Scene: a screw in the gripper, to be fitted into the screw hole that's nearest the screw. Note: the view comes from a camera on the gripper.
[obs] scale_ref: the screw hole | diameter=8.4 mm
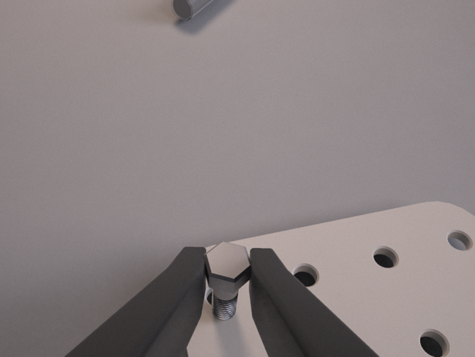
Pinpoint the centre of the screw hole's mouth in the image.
(218, 294)
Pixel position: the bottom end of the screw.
(223, 309)
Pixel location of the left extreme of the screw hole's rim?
(206, 294)
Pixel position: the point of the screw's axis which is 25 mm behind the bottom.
(227, 266)
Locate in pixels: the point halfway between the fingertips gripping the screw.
(227, 270)
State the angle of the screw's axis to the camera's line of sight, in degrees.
29°
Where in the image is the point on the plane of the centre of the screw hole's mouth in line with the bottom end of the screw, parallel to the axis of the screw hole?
(223, 311)
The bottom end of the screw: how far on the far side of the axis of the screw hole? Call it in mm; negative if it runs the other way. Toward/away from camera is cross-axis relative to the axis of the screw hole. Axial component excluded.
-6.0
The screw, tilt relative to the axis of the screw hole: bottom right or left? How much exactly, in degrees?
left, 1°
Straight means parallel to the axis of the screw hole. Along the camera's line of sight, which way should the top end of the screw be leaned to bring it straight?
Toward the camera
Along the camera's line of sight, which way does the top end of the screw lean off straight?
Away from the camera
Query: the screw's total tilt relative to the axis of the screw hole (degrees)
2°
